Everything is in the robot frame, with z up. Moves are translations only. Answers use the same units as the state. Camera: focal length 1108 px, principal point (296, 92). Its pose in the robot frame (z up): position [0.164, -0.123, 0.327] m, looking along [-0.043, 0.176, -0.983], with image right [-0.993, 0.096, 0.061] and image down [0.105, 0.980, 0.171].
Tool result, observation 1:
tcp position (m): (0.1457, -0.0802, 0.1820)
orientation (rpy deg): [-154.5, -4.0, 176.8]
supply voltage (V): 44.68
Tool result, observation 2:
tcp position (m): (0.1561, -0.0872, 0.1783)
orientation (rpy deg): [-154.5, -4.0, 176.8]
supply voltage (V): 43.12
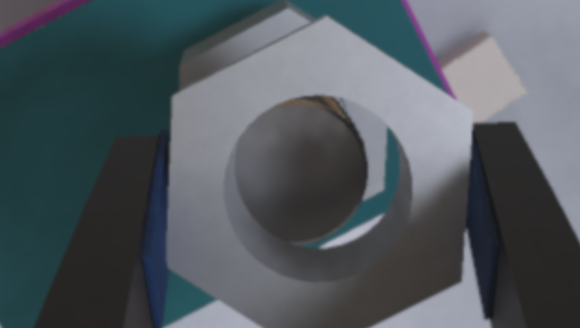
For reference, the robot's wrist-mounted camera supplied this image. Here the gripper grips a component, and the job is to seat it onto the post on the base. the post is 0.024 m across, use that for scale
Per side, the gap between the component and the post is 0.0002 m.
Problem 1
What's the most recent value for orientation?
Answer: [-154.5, -4.0, 176.8]
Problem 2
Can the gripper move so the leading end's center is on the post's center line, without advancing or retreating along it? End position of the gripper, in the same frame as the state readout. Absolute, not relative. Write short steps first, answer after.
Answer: Now at (0.1561, -0.0872, 0.1783)
Move by (0.0032, 0.0026, 0.0000)
x: 0.1561 + 0.0032 = 0.1593
y: -0.0872 + 0.0026 = -0.0846
z: 0.1783 + 0.0000 = 0.1783
Answer: (0.1593, -0.0846, 0.1783)
